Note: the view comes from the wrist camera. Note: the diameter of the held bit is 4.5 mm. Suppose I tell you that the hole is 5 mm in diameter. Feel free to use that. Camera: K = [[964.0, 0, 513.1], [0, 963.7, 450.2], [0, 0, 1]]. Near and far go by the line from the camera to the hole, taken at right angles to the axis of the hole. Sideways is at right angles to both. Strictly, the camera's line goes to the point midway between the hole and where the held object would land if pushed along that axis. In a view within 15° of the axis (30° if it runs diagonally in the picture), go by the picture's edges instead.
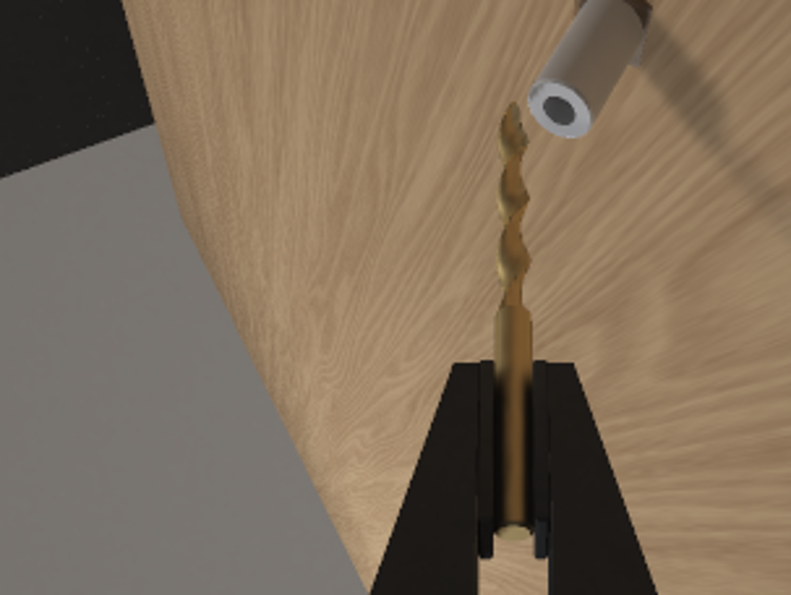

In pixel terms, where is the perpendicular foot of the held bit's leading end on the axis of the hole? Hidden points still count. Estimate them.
[554, 119]

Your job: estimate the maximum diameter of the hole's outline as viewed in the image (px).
36

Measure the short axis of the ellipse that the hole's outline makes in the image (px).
25

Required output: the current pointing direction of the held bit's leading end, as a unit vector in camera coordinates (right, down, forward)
[0.00, -0.85, 0.53]

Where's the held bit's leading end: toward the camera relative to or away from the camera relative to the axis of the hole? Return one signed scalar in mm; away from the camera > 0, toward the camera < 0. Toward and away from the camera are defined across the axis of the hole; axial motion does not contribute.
4.0

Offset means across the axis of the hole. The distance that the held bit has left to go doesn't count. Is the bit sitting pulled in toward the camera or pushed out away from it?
Pushed out away from the camera, 4.0 mm.

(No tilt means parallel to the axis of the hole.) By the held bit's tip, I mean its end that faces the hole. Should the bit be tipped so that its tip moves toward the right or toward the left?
Its tip should move toward the right.

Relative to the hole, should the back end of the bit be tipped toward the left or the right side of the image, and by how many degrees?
Toward the left side, 21 degrees

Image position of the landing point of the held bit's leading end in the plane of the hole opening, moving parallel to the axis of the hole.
[518, 106]

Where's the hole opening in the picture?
[559, 110]

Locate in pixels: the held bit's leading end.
[513, 114]

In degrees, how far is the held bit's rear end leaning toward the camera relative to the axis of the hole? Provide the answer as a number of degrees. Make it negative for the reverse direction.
15

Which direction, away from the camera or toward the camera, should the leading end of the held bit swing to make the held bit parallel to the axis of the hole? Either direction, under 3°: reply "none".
Toward

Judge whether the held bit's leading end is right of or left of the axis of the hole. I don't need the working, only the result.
Left

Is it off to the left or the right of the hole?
left

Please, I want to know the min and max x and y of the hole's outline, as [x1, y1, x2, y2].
[543, 96, 575, 125]

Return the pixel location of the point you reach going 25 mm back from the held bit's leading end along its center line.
[513, 244]

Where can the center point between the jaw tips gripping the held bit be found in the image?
[513, 382]
